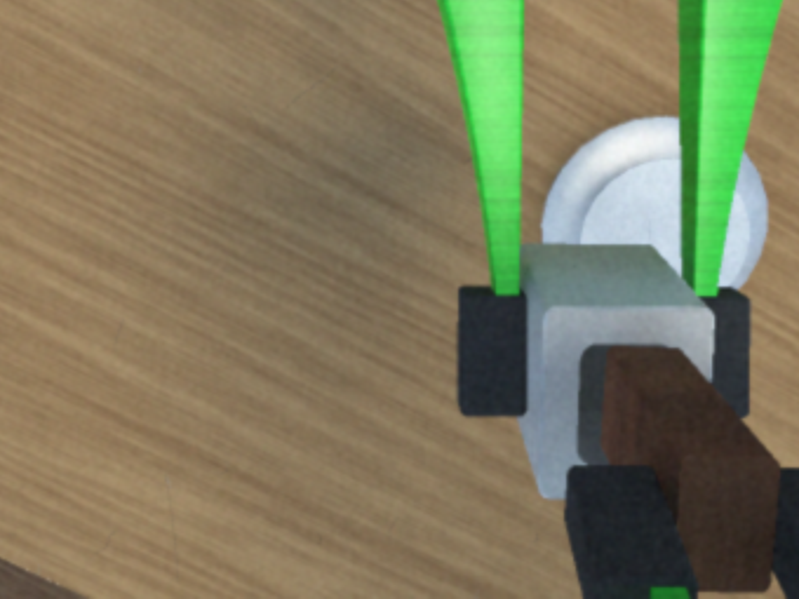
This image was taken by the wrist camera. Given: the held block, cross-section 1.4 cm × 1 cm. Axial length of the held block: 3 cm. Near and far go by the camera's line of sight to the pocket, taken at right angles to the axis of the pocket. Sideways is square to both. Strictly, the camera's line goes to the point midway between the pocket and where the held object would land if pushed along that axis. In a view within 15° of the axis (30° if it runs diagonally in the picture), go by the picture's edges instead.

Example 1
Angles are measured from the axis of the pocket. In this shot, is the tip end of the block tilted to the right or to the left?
It's tilted to the left.
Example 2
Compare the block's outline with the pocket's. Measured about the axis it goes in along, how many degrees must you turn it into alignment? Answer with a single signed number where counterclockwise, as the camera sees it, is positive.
+2 degrees
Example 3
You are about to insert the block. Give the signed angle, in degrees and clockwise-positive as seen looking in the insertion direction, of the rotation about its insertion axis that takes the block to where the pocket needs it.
-2°
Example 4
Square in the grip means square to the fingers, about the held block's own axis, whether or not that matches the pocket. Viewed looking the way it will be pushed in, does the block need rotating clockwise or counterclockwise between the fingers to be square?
counterclockwise
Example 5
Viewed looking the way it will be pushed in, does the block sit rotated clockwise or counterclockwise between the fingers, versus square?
clockwise
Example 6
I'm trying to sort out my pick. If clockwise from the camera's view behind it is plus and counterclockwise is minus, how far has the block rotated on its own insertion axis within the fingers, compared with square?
2°
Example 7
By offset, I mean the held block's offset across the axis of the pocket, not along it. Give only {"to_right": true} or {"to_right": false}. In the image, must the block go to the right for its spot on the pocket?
{"to_right": false}
